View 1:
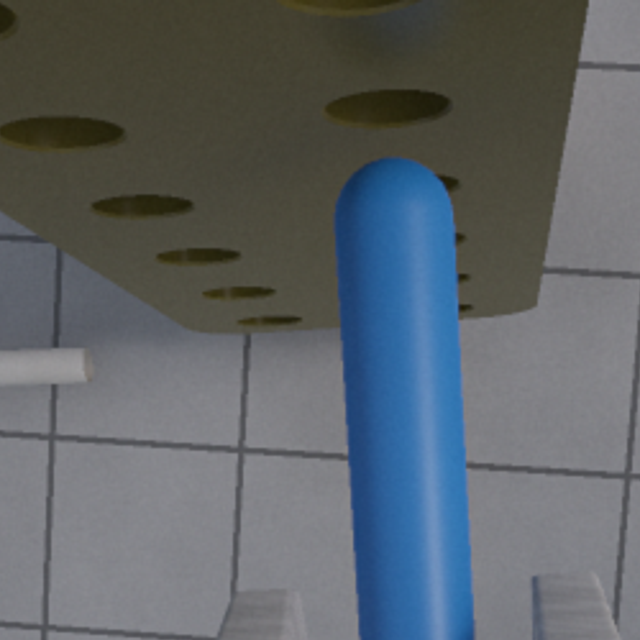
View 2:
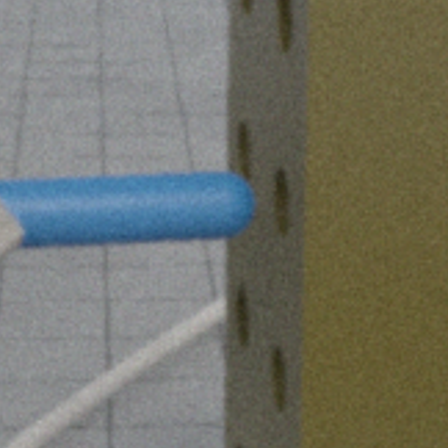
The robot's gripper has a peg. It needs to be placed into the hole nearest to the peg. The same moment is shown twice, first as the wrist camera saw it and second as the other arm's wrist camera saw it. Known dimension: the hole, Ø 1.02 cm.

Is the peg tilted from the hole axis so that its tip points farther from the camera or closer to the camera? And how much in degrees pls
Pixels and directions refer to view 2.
0°
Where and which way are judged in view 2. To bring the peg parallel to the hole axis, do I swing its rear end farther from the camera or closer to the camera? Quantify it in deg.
0°
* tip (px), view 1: [390, 160]
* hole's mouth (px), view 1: [387, 110]
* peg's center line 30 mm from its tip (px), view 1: [410, 528]
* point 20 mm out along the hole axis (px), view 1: [401, 359]
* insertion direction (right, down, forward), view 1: [-0.06, -0.99, -0.11]
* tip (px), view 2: [254, 203]
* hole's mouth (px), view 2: [281, 202]
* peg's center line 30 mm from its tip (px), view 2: [44, 213]
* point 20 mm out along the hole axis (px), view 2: [143, 209]
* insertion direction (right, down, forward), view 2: [0.98, -0.04, 0.22]
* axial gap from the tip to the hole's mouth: 4 mm
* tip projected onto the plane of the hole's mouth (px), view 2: [281, 202]
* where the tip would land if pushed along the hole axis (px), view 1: [387, 109]
